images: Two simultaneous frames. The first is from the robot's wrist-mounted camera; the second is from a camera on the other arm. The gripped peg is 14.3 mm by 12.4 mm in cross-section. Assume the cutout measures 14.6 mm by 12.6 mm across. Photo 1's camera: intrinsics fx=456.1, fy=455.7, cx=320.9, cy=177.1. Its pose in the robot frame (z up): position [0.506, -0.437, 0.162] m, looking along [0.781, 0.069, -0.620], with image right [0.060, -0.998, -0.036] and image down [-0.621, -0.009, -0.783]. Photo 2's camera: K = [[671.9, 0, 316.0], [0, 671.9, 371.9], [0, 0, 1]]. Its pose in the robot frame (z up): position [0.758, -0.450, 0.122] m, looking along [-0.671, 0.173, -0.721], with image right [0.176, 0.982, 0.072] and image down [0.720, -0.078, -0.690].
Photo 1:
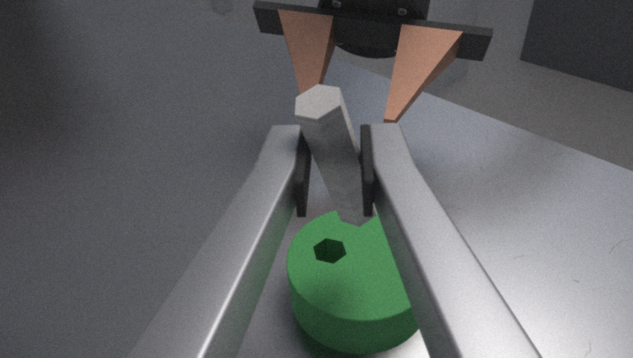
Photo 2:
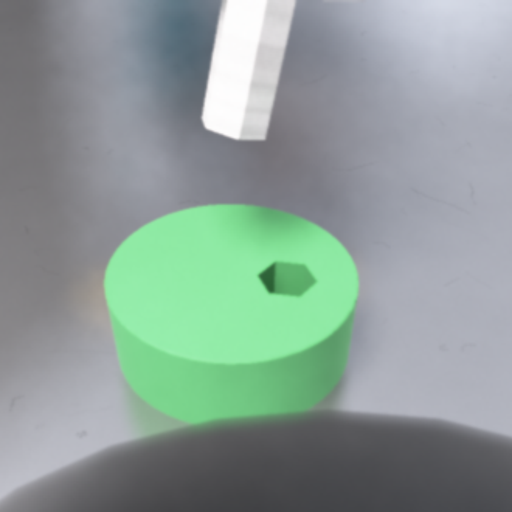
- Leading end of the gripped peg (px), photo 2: (233, 128)
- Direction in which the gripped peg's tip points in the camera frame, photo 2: [-0.26, 0.82, 0.52]
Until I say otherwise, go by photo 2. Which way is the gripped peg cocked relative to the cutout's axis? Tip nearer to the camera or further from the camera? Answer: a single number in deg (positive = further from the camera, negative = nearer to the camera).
-13
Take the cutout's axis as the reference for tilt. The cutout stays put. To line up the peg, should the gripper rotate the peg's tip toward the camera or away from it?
Rotate the tip 13° away from the camera.
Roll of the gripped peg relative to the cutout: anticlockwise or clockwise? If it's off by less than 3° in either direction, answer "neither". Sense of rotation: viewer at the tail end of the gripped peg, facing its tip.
Clockwise
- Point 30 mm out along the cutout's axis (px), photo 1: (327, 195)
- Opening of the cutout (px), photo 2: (287, 278)
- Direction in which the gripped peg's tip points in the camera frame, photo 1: [0.27, 0.63, 0.73]
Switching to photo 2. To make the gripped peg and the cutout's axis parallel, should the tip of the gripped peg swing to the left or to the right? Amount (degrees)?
Right, 12°
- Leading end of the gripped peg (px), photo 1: (358, 210)
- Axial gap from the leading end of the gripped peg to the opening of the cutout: 32.2 mm
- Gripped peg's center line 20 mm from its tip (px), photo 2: (253, 26)
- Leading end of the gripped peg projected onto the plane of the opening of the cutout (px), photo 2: (235, 254)
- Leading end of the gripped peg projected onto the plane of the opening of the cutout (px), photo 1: (357, 271)
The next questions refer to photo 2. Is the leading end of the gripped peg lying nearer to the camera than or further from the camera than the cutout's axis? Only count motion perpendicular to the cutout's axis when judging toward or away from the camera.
Further
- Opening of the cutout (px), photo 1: (329, 250)
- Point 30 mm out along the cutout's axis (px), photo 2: (293, 162)
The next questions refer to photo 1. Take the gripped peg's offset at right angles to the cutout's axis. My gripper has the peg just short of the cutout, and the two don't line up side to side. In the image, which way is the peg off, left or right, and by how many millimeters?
Right, 10.9 mm
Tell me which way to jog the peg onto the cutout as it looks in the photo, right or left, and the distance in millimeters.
Left, 10.9 millimeters
